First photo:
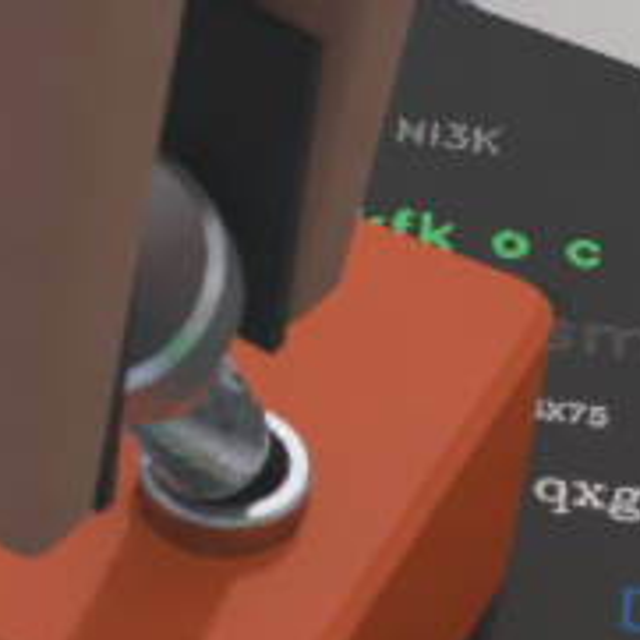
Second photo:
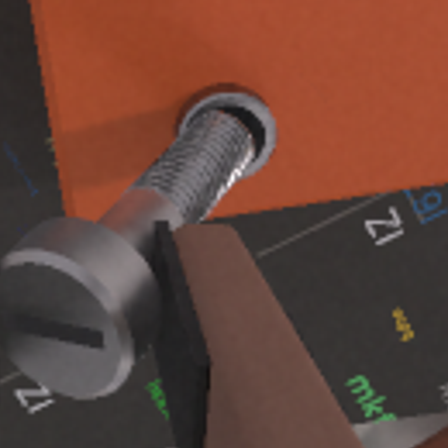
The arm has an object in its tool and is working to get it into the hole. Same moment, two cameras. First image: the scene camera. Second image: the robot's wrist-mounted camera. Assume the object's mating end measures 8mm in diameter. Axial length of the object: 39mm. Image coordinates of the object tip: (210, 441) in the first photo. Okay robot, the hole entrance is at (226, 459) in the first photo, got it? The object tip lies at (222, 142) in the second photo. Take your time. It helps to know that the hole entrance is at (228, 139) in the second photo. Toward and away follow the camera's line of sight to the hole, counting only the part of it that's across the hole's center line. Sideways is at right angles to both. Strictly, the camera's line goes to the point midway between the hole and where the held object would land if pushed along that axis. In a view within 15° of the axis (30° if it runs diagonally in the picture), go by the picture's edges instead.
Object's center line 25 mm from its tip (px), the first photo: (137, 333)
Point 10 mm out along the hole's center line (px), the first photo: (239, 348)
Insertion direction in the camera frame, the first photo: [-0.02, 0.60, 0.80]
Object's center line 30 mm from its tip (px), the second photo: (99, 277)
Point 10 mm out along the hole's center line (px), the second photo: (246, 178)
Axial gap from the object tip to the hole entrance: 2.1 mm
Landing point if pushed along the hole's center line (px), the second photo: (218, 134)
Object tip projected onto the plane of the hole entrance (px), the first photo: (207, 464)
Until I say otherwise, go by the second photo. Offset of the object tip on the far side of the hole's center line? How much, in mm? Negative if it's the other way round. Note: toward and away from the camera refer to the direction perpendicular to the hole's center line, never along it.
-1.1
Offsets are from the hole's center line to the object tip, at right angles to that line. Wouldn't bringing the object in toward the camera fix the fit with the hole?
No
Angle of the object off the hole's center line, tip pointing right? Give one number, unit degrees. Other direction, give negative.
31
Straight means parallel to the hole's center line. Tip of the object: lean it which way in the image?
Left
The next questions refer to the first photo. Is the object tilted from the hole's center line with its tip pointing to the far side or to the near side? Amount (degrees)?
Far side, 31 deg
